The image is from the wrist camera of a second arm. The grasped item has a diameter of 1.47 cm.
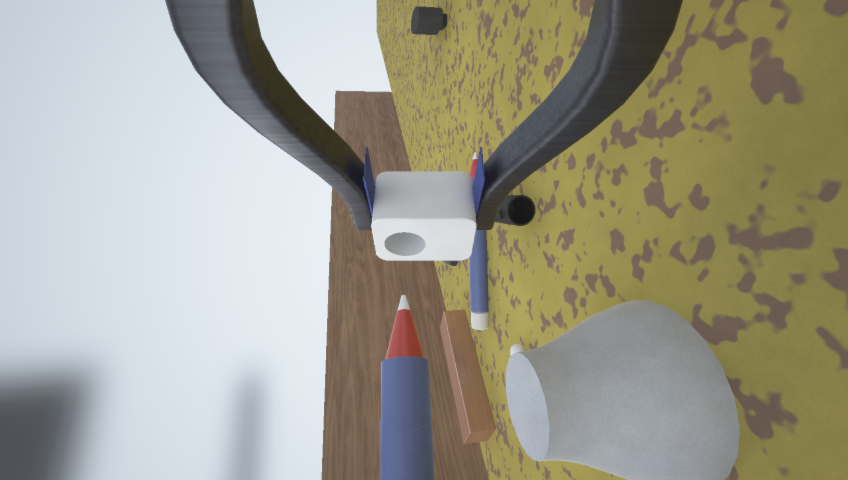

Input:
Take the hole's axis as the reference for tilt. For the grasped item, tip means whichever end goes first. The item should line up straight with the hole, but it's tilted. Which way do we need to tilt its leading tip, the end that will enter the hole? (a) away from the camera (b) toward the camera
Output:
a

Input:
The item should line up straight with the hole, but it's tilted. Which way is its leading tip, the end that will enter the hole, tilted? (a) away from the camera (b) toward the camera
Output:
b
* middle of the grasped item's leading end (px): (403, 295)
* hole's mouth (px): (405, 244)
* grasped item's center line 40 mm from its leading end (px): (406, 427)
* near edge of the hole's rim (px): (405, 232)
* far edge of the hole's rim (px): (404, 255)
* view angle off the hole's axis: 55°
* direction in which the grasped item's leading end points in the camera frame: [-0.05, -0.87, 0.49]
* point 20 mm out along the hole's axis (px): (403, 292)
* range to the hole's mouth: 14.2 cm
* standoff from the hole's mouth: 21.2 mm
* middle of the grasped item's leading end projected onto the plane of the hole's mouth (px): (405, 244)
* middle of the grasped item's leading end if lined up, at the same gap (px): (403, 295)
